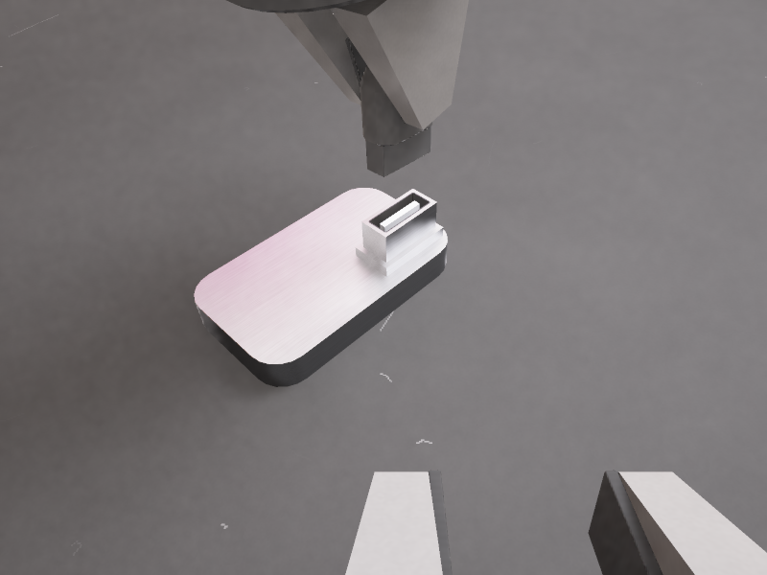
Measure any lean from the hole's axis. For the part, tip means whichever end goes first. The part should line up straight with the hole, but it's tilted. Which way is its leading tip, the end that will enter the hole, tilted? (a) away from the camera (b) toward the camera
b
